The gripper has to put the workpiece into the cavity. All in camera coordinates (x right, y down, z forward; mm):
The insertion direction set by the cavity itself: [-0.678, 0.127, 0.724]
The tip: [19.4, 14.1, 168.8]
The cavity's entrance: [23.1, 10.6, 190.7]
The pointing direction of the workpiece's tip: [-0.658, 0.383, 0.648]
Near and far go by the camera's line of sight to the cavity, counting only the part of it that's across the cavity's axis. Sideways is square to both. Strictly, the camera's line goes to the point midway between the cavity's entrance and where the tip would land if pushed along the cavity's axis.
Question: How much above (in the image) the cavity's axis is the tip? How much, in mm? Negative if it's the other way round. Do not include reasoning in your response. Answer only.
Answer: -4.9
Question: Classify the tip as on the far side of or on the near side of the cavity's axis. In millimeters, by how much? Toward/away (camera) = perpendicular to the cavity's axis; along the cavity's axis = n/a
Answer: Near side, 17.8 mm
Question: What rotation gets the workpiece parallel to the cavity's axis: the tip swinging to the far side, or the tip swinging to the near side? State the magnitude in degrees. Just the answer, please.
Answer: Far side, 3 degrees
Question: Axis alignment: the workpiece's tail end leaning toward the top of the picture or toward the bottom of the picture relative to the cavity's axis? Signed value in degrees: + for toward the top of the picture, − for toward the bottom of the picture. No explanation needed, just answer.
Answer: +15
